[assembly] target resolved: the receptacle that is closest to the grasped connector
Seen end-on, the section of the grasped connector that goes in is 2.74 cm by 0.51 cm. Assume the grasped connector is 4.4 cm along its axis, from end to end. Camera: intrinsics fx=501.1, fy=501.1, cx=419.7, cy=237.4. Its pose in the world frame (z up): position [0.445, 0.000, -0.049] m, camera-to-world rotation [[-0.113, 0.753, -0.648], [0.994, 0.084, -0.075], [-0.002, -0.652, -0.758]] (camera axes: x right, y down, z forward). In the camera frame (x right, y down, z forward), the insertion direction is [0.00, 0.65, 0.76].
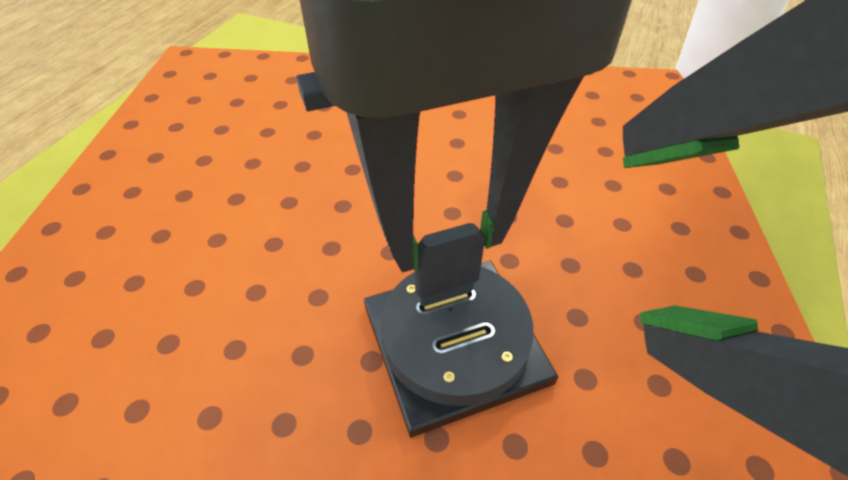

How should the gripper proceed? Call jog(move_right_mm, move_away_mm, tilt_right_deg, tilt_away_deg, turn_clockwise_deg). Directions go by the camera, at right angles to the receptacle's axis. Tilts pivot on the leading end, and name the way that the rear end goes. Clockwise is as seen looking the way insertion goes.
jog(0.0, 0.0, 0, 0, 0)
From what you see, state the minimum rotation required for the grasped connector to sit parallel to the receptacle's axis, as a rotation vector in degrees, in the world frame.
[0, 0, 0]
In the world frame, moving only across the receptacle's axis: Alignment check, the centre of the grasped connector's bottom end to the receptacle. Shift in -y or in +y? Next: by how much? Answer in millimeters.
0.0 mm
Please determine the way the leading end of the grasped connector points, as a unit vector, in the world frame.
[0.00, 0.00, -1.00]
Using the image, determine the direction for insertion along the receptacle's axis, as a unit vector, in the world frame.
[0.00, 0.00, -1.00]
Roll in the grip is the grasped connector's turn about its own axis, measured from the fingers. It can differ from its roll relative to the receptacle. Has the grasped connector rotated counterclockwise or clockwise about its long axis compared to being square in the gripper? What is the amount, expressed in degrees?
0.0°
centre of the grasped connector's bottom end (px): [446, 294]
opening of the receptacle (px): [446, 300]
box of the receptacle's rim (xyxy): [418, 288, 474, 313]
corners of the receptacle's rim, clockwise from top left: [418, 304], [469, 288], [474, 296], [421, 313]
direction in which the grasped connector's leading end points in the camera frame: [0.00, 0.65, 0.76]
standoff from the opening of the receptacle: 4.8 mm
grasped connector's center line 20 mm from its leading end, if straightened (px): [448, 269]
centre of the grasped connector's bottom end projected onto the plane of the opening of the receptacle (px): [446, 300]
